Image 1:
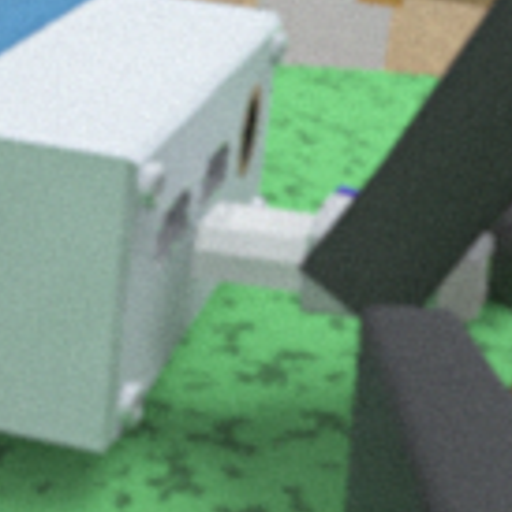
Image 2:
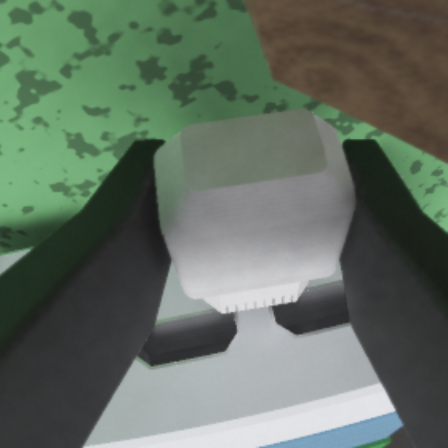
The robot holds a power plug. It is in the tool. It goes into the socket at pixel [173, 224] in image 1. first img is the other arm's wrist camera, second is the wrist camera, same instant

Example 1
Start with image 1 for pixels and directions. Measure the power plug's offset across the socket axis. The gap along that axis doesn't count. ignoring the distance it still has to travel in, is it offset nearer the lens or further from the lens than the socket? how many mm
further from the lens, 13.2 mm
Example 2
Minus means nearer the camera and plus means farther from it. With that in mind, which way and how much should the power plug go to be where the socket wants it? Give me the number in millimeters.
-13.2 mm
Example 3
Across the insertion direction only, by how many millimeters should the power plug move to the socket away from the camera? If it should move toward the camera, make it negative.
-13.2 mm
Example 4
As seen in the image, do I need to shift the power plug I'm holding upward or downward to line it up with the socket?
upward
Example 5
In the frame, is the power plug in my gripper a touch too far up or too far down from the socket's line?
down
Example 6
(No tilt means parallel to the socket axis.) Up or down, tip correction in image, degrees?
Up 3°
